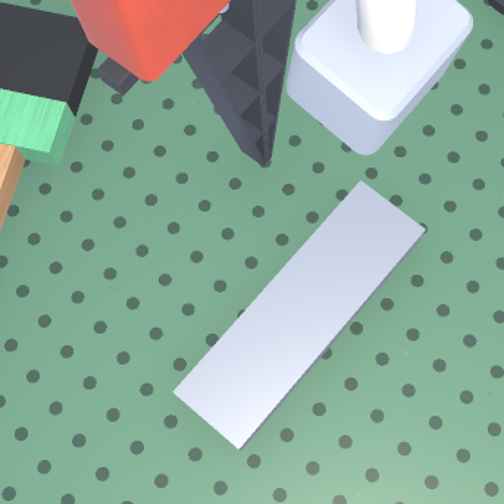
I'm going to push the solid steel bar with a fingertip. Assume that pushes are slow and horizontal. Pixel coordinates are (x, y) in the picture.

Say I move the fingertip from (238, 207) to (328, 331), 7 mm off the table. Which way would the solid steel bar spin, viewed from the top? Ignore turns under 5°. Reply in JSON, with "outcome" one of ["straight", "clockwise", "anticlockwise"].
{"outcome": "clockwise"}
